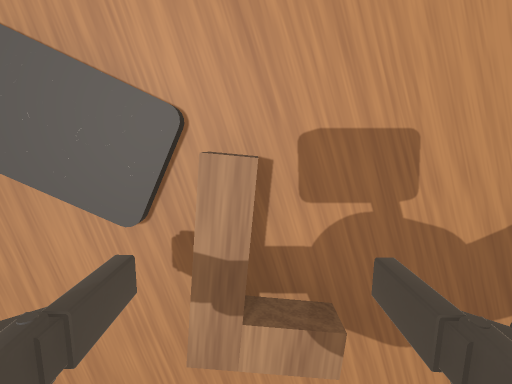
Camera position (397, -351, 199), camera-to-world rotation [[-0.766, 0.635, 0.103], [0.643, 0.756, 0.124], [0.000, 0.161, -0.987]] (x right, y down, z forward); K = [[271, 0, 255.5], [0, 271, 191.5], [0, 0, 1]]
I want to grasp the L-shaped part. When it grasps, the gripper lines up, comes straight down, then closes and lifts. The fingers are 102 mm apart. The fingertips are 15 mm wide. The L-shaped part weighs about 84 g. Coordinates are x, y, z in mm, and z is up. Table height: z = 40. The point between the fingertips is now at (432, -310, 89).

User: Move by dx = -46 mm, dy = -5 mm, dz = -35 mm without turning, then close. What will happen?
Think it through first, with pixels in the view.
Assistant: Open fingertips: (219, 186) and (408, 188)
Their height above the table: 14 mm
Way in: a finger hits the L-shaped part at (212, 173).
Answer: A finger hits the L-shaped part on the way in.
